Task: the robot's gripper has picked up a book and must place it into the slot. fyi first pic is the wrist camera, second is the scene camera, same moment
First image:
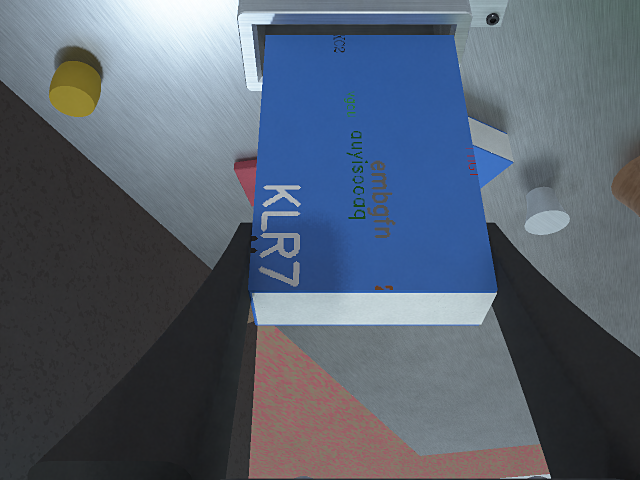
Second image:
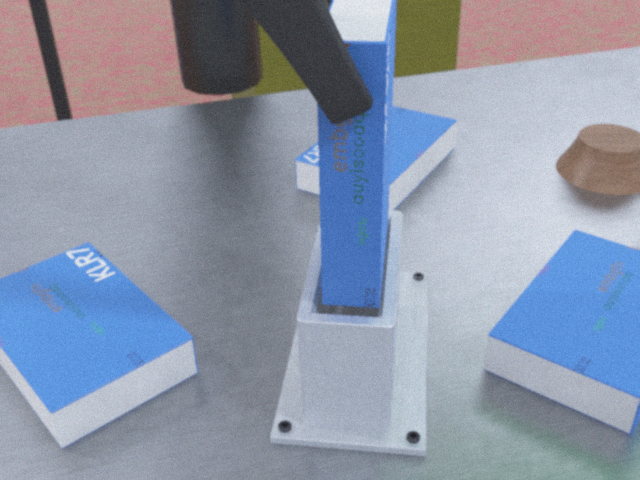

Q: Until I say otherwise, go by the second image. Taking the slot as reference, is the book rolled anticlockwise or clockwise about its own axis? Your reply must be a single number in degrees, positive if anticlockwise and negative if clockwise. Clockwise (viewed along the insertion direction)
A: 0
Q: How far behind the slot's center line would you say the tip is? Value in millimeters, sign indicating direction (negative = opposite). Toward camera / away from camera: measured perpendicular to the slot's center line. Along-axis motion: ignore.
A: 2.0
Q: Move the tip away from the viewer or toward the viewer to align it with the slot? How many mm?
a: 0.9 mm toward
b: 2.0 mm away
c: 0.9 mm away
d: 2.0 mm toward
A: d
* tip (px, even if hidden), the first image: (358, 58)
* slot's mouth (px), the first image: (352, 54)
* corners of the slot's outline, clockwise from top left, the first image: (256, 27), (451, 27), (440, 79), (261, 79)
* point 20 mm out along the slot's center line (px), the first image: (354, 92)
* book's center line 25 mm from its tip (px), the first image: (360, 105)
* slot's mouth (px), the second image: (354, 260)
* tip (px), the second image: (358, 256)
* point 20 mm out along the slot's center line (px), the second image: (354, 220)
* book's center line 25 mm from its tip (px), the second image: (358, 207)
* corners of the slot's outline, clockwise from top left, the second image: (335, 214), (388, 217), (378, 314), (315, 310)
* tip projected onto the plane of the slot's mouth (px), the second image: (358, 257)
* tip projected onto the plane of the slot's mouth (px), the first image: (358, 57)
